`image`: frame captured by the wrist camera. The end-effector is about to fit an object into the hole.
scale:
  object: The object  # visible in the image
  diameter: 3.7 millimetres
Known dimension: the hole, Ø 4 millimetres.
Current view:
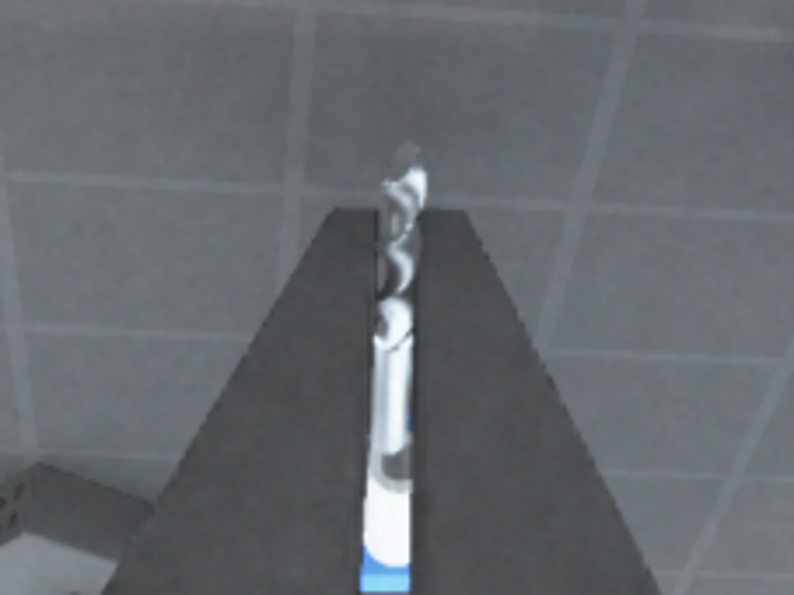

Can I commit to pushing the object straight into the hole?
No. Swing the object's back end 3.8 deg away from the viewer, pivoting on its leading end. Move the object 1.3 mm to the right. Then guide it straight in.
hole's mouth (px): (400, 461)
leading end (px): (387, 435)
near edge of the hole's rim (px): (399, 481)
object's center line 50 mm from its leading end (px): (402, 162)
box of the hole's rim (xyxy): [380, 441, 420, 481]
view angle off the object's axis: 22.1 deg
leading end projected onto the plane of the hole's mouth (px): (387, 458)
